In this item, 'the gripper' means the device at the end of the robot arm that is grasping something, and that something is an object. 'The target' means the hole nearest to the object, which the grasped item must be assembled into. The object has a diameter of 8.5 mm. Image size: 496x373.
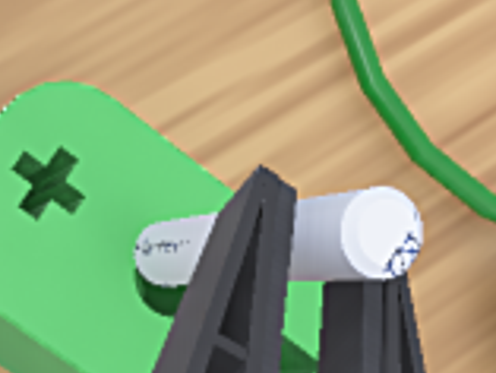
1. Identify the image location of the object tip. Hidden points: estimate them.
(162, 253)
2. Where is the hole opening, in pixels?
(173, 276)
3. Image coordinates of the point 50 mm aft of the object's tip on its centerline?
(322, 238)
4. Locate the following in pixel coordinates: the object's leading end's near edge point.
(140, 259)
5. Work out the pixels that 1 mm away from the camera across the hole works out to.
6.9
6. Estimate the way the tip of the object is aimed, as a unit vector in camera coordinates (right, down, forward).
[-0.35, -0.05, 0.94]
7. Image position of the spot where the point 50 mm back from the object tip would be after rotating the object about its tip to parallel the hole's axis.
(318, 210)
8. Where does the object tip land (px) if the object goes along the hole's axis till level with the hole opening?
(155, 255)
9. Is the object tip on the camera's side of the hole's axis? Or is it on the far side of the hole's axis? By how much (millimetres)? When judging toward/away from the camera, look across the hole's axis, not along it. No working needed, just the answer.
camera's side, 2 mm
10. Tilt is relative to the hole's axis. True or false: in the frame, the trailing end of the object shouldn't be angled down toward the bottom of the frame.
True
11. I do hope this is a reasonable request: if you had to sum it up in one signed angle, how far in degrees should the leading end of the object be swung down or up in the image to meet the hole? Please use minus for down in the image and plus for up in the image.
-3°
